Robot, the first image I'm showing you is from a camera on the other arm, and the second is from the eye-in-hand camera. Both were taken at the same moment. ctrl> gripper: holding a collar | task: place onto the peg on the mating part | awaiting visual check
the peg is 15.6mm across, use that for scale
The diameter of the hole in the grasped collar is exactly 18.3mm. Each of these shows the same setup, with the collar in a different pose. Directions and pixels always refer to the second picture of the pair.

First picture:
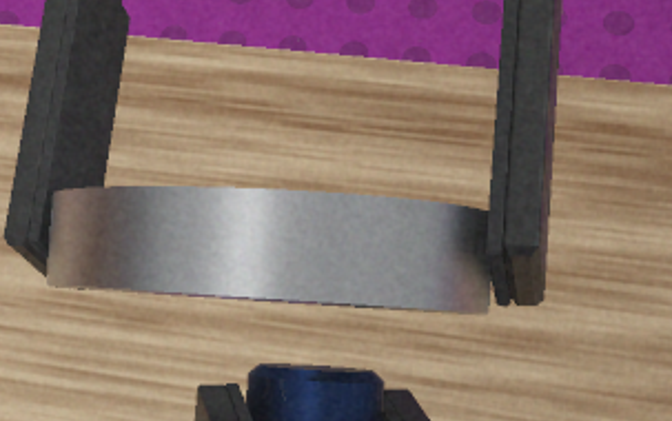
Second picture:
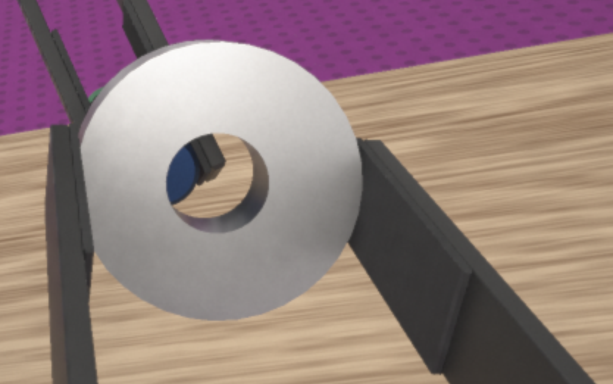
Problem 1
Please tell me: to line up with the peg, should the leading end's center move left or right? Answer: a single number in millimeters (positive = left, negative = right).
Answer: 6.8

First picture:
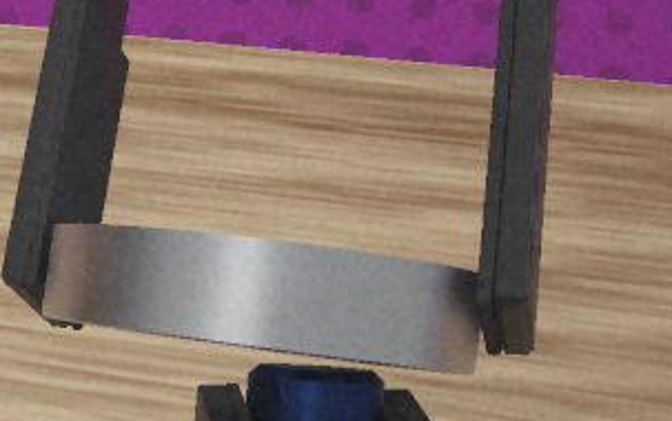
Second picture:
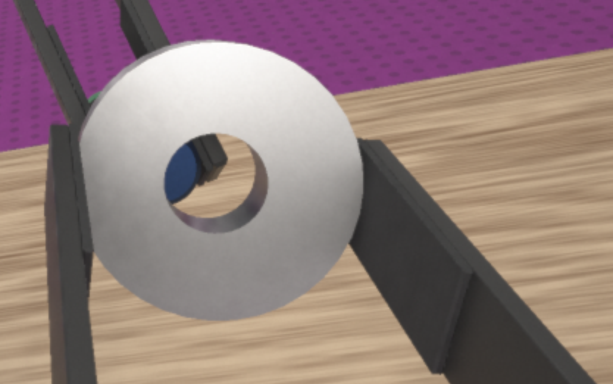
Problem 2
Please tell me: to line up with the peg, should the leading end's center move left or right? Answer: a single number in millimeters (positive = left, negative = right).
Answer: 8.0

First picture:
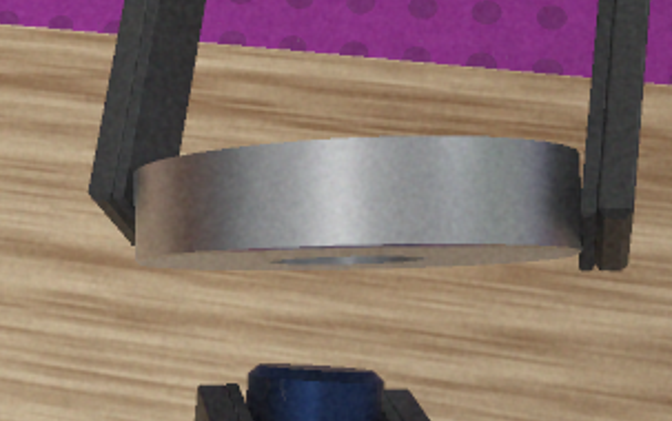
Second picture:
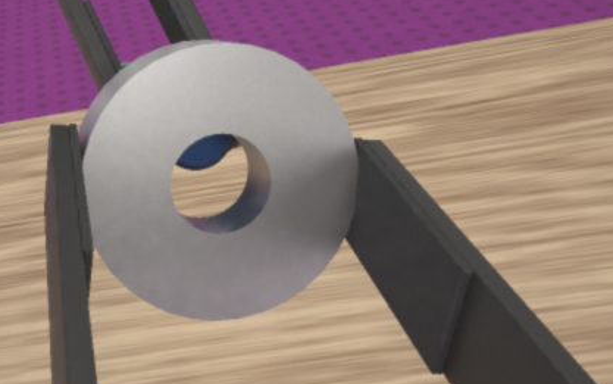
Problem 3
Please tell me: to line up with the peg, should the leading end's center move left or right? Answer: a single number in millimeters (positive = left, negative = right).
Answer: -2.3

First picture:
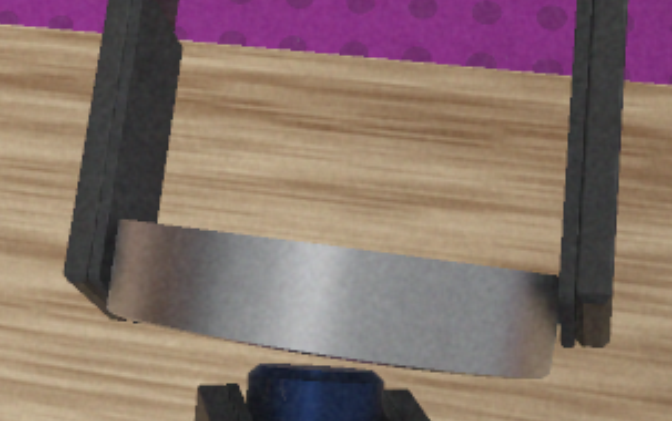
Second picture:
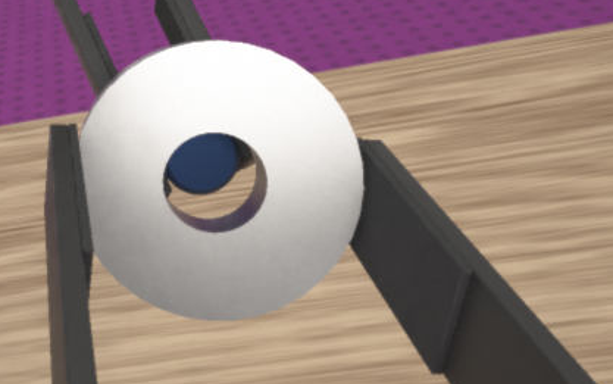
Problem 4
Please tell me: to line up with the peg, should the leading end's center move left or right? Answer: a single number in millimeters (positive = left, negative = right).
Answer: 0.3
